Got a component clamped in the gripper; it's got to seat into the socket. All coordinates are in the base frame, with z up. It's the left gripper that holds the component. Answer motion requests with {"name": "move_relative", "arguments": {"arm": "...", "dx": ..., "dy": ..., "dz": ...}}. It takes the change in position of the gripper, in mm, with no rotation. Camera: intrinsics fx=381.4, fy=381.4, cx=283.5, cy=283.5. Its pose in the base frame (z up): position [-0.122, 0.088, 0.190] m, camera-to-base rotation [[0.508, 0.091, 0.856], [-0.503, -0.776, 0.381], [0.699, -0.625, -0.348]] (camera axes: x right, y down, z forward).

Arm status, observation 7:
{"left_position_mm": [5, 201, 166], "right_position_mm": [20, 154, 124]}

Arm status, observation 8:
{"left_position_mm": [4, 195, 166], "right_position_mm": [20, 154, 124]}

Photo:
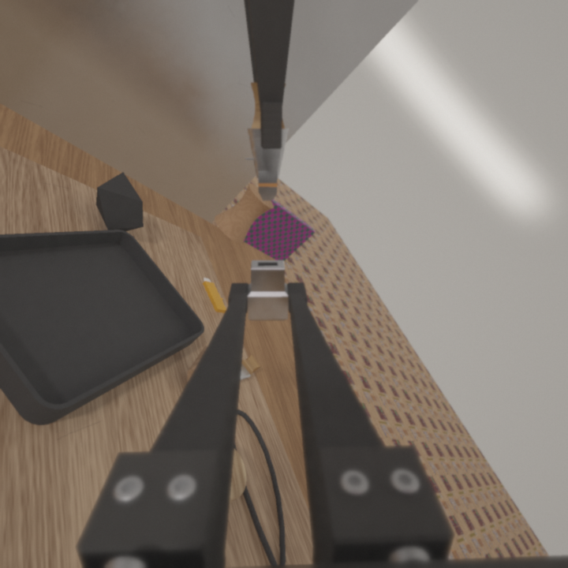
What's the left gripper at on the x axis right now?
4
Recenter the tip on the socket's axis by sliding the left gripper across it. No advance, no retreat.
{"name": "move_relative", "arguments": {"arm": "left", "dx": -14, "dy": -13, "dz": 2}}
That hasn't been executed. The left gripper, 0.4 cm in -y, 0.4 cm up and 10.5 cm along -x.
{"name": "move_relative", "arguments": {"arm": "left", "dx": -105, "dy": -4, "dz": 4}}
